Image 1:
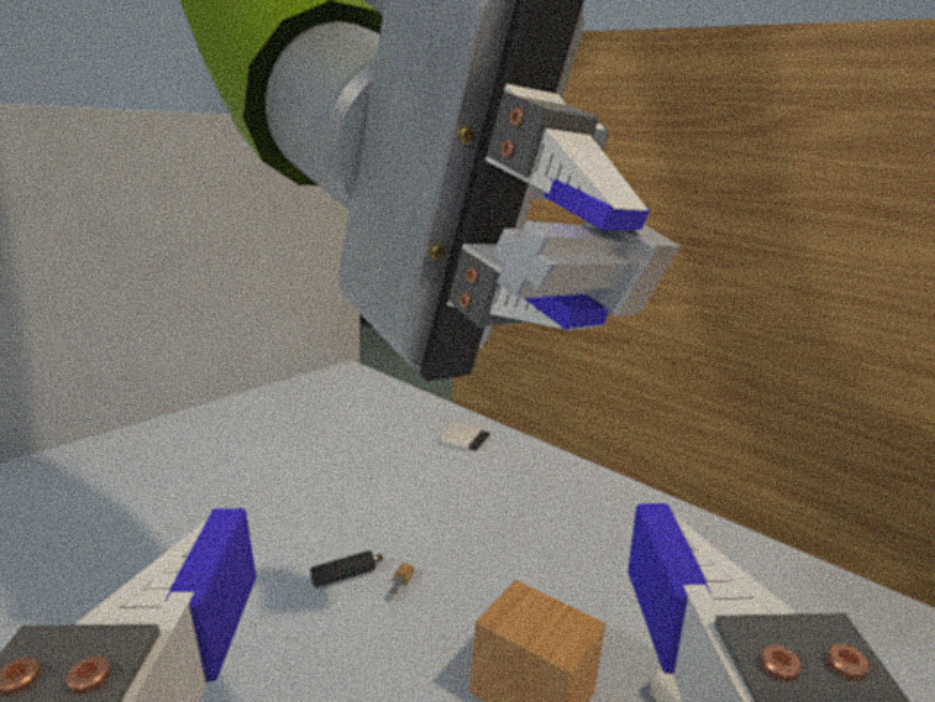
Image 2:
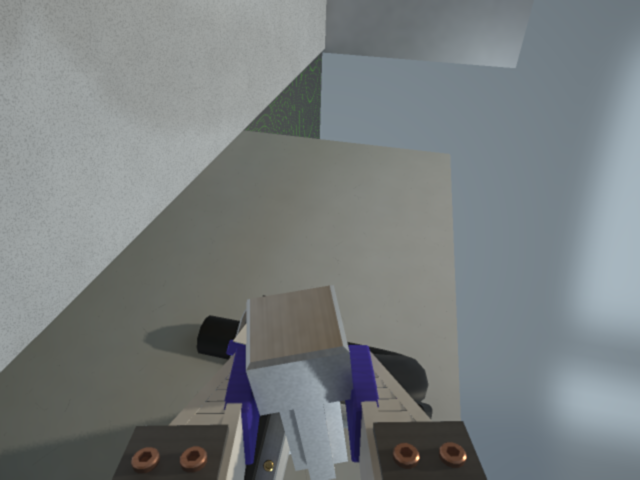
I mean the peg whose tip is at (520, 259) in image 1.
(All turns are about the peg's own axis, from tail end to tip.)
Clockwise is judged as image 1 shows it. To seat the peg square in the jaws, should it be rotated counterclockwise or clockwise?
Counterclockwise
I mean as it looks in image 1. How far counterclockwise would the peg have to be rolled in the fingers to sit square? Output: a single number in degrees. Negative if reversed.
6
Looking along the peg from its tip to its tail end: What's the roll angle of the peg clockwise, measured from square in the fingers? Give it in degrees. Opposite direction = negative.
6
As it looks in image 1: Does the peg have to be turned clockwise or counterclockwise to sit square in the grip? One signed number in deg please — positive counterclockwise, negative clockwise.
6
